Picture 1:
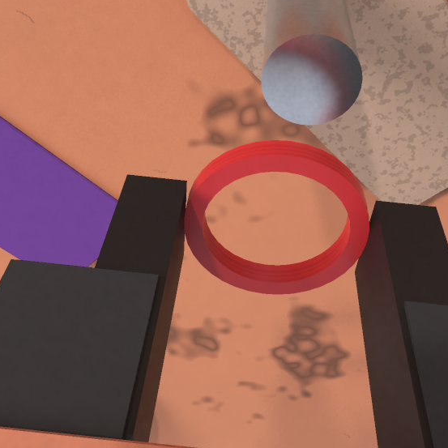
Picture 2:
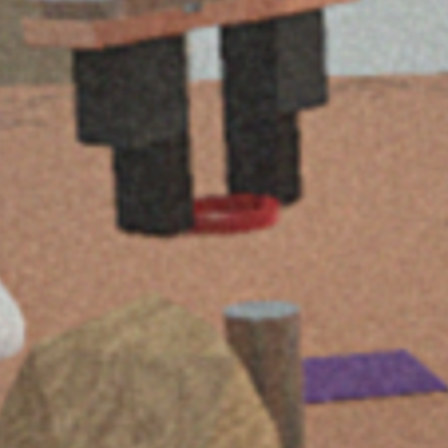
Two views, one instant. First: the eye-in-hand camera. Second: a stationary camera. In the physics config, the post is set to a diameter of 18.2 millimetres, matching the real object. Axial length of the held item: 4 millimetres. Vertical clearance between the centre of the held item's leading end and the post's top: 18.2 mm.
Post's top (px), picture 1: (311, 82)
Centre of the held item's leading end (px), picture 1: (275, 214)
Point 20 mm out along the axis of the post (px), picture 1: (316, 142)
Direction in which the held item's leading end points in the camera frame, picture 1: [0.07, -0.62, 0.78]
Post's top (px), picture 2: (261, 309)
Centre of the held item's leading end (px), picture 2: (214, 224)
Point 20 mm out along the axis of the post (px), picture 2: (257, 226)
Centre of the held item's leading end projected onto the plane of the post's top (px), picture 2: (218, 298)
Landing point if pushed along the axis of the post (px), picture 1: (276, 155)
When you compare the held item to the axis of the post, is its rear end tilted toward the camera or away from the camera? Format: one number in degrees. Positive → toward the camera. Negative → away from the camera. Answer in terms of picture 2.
0
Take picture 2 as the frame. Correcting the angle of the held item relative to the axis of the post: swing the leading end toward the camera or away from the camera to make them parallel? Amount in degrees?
0°
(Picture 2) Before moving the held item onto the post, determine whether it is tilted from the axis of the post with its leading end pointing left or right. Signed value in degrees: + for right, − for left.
0
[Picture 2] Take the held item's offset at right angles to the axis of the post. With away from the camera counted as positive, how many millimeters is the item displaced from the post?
14.0 mm
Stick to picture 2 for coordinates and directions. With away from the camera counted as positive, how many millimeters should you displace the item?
-14.0 mm
